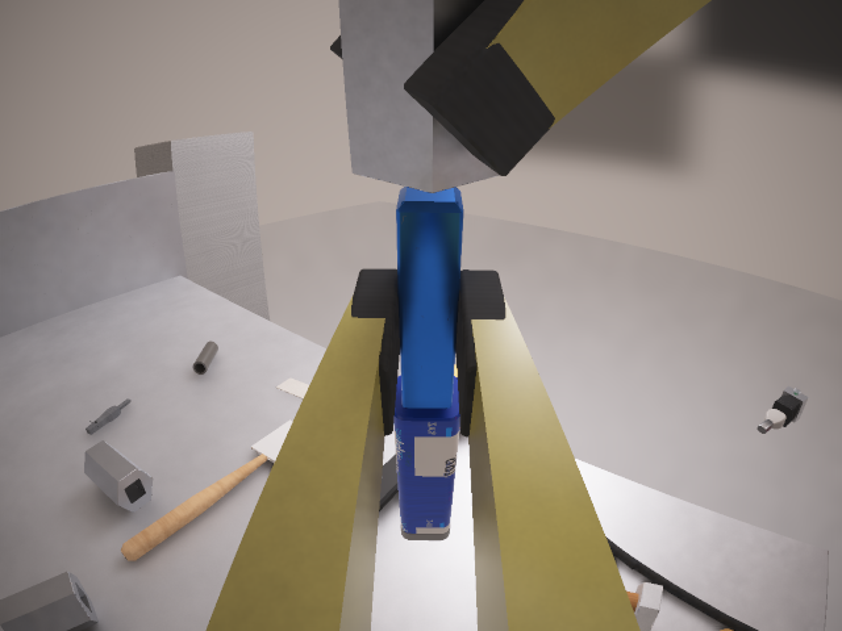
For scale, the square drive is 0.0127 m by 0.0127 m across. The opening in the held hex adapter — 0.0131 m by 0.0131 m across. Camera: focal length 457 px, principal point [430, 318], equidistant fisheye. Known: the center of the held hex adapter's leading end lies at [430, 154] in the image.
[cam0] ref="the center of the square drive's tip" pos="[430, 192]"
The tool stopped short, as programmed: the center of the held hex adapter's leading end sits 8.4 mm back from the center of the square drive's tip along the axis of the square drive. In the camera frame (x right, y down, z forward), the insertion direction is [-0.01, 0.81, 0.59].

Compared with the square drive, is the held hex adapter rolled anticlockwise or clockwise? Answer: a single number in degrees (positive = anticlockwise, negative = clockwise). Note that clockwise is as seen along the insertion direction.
1

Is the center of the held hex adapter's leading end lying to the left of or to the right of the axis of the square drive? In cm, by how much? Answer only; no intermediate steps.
left, 0.01 cm

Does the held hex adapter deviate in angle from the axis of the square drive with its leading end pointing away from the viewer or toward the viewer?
away

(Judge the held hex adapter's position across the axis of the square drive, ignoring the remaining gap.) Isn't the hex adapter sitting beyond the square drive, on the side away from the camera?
No

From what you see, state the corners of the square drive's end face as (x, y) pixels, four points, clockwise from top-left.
[404, 183], [455, 184], [458, 203], [401, 202]

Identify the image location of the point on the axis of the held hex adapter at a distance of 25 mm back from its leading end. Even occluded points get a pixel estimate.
[431, 21]

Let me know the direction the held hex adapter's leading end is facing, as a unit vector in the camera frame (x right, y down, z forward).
[0.00, 0.72, 0.70]

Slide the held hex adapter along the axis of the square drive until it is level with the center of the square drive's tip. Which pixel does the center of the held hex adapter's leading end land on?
[429, 196]

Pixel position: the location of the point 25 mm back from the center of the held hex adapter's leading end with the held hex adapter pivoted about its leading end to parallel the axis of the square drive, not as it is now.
[432, 20]

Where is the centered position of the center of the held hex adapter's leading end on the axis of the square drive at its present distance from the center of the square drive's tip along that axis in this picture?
[430, 151]
